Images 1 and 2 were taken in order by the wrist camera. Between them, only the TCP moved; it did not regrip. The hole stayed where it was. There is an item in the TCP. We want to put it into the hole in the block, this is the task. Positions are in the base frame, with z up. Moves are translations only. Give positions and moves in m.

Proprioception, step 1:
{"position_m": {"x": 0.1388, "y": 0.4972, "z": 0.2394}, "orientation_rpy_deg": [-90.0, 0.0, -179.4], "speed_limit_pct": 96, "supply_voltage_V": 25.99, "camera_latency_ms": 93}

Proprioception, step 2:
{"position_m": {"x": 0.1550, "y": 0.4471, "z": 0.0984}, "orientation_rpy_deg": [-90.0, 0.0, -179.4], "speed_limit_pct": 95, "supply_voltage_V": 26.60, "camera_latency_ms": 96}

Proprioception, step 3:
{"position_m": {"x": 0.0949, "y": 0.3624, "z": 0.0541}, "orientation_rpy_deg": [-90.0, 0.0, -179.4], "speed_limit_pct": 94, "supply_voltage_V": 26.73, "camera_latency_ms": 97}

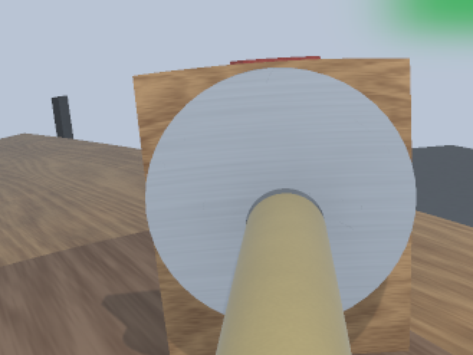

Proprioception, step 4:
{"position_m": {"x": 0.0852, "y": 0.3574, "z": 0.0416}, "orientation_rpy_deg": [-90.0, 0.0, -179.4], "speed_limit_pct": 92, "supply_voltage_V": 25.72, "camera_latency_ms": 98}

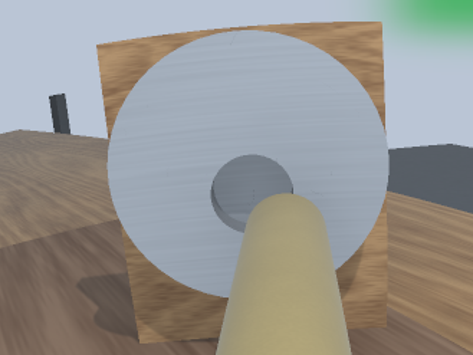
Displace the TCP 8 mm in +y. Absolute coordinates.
{"x": 0.0852, "y": 0.3654, "z": 0.0416}

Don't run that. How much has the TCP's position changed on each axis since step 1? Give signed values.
{"x": -0.0536, "y": -0.1398, "z": -0.1978}
